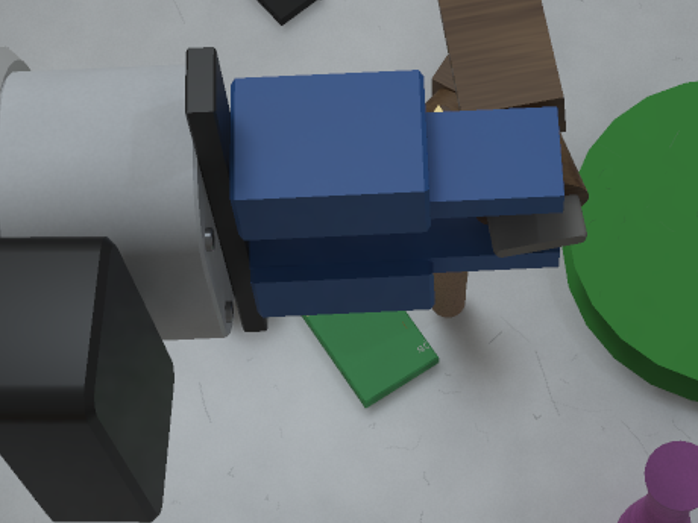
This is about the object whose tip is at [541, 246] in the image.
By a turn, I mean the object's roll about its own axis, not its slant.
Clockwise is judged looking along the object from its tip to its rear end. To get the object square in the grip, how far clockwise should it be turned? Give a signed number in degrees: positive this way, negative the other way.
3.8
